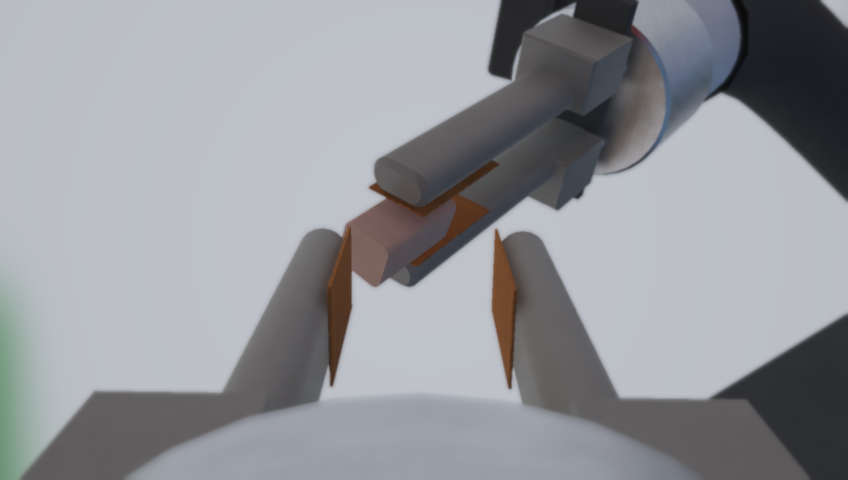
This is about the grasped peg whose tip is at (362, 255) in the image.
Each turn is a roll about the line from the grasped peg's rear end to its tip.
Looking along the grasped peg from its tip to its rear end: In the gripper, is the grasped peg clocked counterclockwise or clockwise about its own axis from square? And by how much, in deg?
Clockwise, 10°
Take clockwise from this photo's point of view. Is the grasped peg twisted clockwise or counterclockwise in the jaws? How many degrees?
Clockwise, 10°
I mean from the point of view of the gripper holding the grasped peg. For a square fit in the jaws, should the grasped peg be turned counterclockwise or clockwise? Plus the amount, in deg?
Clockwise, 10°
